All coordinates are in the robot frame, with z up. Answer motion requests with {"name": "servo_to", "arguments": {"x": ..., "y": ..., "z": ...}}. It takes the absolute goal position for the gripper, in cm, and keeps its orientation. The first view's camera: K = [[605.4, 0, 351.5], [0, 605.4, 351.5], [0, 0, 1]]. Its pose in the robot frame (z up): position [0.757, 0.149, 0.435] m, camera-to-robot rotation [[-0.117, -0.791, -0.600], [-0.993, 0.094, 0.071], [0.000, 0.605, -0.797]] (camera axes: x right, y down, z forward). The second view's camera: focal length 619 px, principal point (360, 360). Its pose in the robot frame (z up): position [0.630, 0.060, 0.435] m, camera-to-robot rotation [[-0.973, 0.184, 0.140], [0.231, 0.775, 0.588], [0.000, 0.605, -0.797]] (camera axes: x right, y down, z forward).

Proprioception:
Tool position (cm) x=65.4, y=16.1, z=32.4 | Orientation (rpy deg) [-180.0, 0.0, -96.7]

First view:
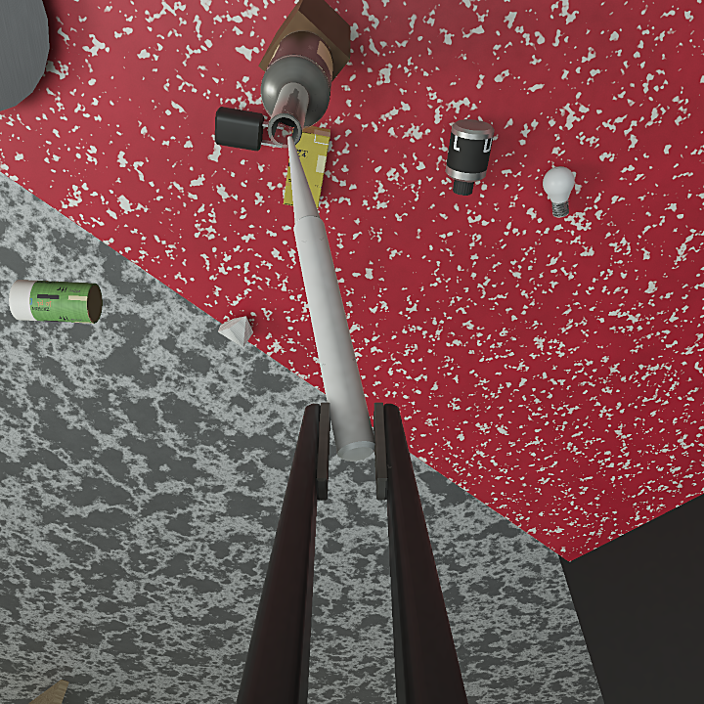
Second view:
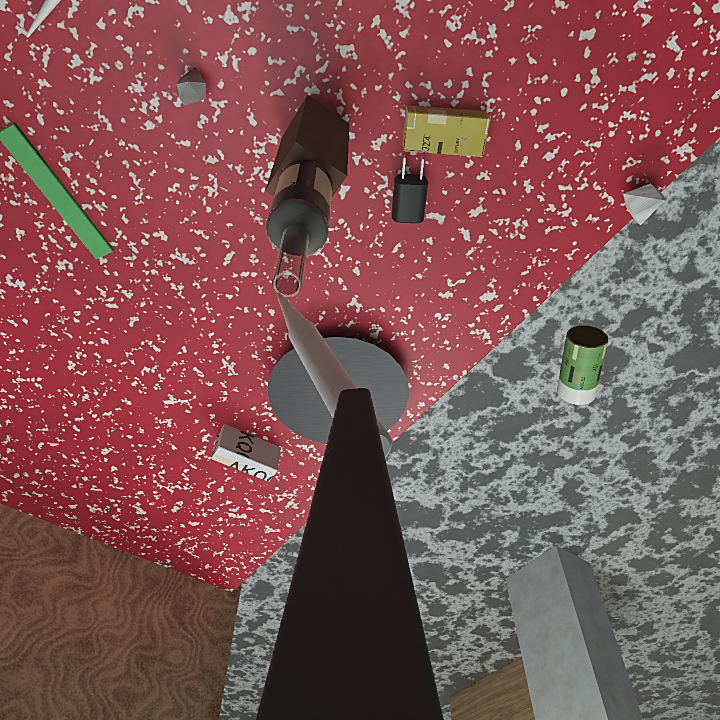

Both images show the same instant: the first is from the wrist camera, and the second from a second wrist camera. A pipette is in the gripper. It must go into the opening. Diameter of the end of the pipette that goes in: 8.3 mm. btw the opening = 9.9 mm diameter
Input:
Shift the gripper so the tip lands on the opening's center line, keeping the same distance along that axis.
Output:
{"name": "servo_to", "arguments": {"x": 65.3, "y": 16.4, "z": 32.4}}
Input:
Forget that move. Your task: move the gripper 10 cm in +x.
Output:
{"name": "servo_to", "arguments": {"x": 75.4, "y": 16.1, "z": 32.4}}
